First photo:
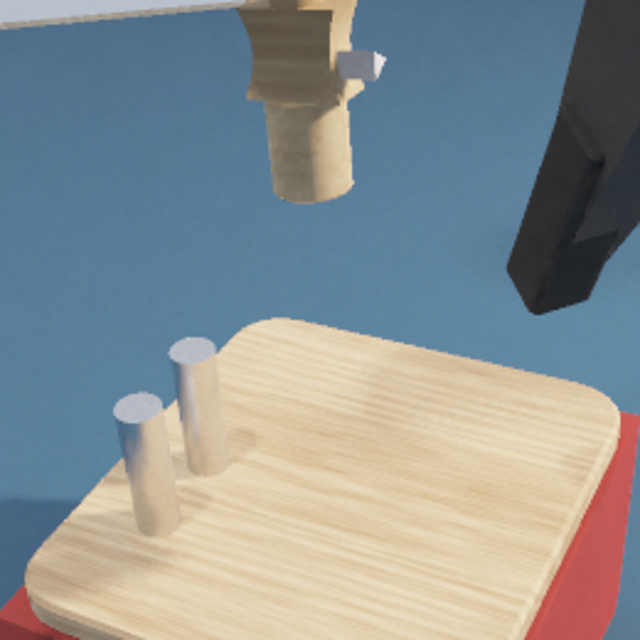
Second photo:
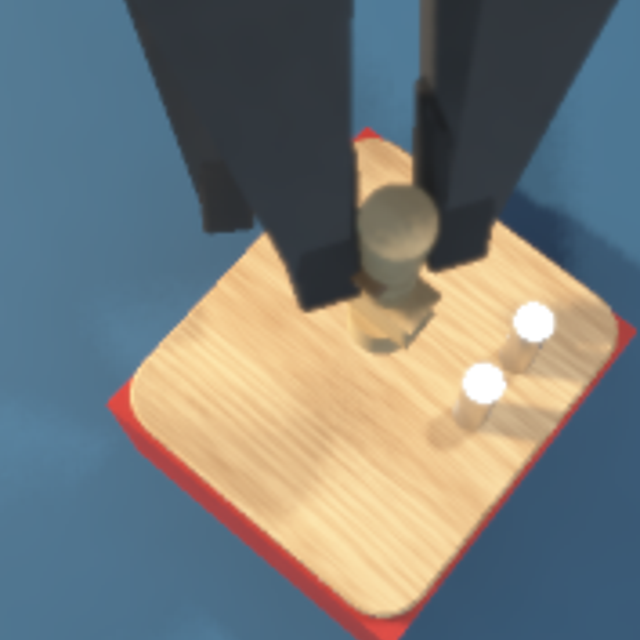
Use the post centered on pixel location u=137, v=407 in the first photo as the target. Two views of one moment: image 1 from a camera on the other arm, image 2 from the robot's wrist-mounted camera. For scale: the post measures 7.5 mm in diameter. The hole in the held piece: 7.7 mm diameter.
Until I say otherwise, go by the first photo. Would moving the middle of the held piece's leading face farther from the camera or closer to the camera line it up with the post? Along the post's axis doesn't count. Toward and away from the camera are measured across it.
closer

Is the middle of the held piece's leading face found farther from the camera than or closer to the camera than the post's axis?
farther

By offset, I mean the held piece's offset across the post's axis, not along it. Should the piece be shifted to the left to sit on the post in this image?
Yes

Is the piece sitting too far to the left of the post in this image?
No

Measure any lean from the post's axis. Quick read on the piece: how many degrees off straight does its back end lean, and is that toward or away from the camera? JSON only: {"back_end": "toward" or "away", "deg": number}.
{"back_end": "away", "deg": 7}
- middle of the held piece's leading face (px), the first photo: (313, 188)
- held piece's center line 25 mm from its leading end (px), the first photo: (298, 15)
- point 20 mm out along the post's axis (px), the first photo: (117, 297)
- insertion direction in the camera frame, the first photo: [0.10, 0.78, 0.61]
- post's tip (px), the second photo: (534, 321)
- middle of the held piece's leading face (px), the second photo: (381, 321)
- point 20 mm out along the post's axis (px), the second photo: (552, 285)
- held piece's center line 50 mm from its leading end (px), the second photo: (395, 240)
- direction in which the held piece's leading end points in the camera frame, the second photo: [-0.04, 0.23, 0.97]
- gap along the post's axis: 27 mm
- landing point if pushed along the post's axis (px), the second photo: (375, 366)
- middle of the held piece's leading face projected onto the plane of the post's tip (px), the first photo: (323, 337)
